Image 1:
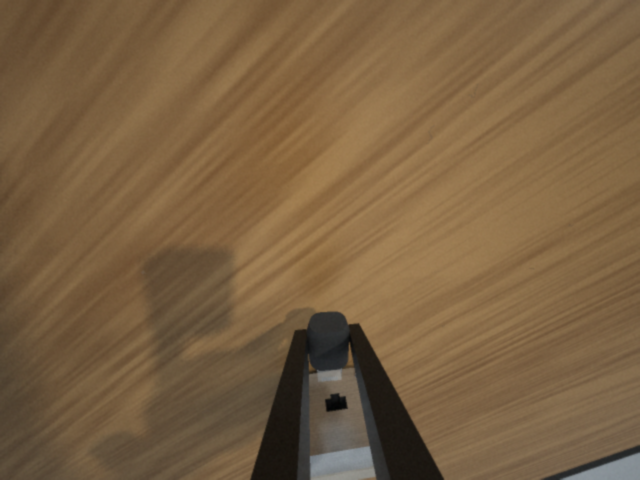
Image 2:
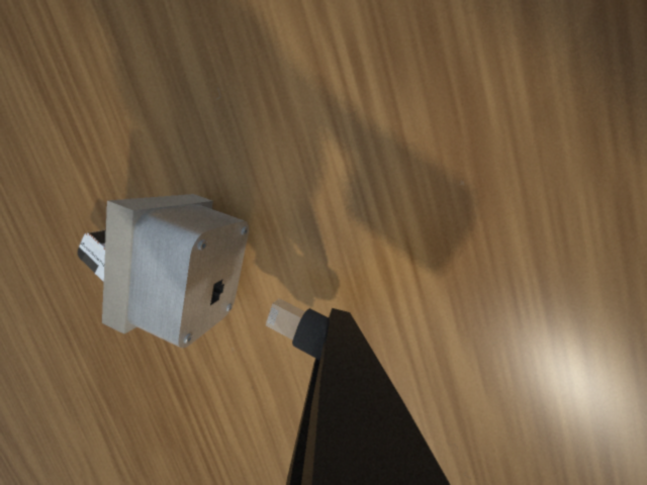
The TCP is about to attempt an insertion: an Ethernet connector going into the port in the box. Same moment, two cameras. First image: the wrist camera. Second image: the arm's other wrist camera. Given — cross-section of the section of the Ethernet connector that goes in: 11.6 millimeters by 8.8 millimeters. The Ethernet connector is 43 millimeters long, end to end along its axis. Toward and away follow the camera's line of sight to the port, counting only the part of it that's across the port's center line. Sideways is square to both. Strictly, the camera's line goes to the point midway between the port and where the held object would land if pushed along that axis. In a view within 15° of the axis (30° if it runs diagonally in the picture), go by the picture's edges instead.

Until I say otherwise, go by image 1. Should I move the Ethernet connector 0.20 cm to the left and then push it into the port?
No. That move goes the wrong way. Swing the Ethernet connector's back end 3 deg to the left and 4 deg away from the viewer, pivoting on its tip. Turn it 3 deg anticlockwise, as seen from its back end. Move the Ethernet connector 0.20 cm to the right. Then slide it straight in.
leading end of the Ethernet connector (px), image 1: (329, 374)
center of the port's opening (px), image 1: (336, 403)
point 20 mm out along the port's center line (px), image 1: (334, 384)
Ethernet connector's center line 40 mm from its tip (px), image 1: (328, 325)
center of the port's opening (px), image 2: (216, 292)
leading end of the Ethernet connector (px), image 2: (272, 311)
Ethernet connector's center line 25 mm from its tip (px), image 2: (320, 336)
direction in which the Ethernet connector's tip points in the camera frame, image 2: [-0.89, -0.38, 0.24]
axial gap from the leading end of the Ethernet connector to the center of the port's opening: 2.94 cm
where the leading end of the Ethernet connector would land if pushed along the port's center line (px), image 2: (217, 288)
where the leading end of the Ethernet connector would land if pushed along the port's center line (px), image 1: (332, 404)
